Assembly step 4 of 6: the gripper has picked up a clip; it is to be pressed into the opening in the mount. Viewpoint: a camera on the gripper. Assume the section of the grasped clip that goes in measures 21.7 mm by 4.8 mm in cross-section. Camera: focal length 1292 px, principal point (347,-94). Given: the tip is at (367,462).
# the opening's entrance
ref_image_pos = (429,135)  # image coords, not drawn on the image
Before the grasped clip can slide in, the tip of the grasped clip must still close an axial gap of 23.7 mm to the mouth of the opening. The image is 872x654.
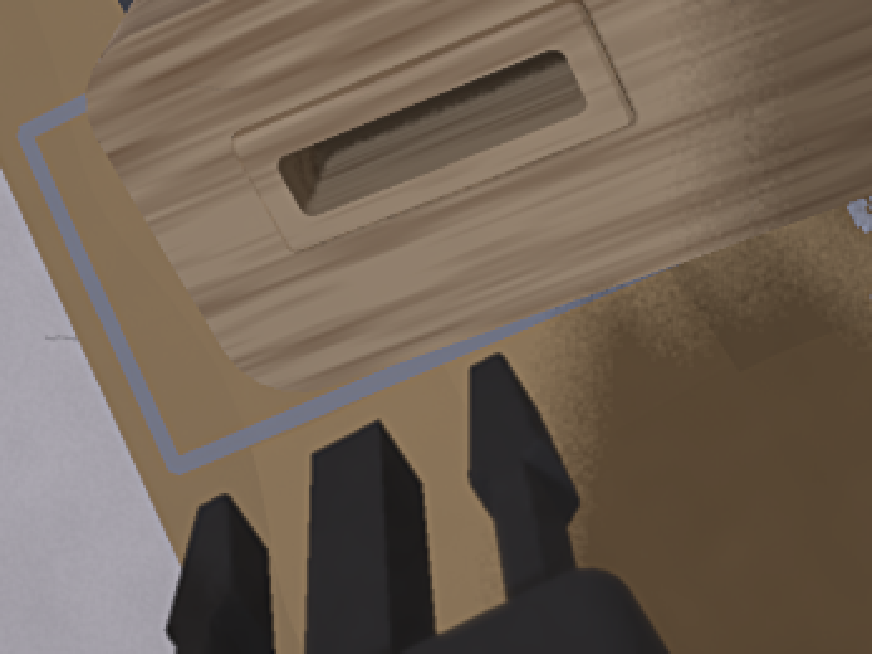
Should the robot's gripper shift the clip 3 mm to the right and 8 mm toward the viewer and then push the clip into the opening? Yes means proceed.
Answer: No. Tilt the clip's rear end 4° to the left and 5° away from the viewer, pivoting on its tip. Twist it 4° clockwise, as seen from its rear end. Then make that move, and guide it straight in.
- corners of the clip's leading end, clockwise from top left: (194,507), (500,349), (543,417), (239,570)
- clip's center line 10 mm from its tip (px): (371,600)
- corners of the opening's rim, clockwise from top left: (272,160), (560,45), (591,109), (305,220)
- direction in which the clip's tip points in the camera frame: [0.00, -0.24, 0.97]
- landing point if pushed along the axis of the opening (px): (387,225)
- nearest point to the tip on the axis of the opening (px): (421,353)
